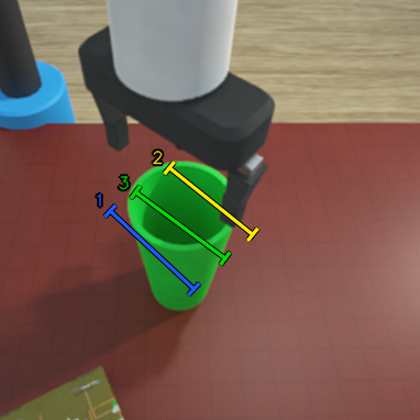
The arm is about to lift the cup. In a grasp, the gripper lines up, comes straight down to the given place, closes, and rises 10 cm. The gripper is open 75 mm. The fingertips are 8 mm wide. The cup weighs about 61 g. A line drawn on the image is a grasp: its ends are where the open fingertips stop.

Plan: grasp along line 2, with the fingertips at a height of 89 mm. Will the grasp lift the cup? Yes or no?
No
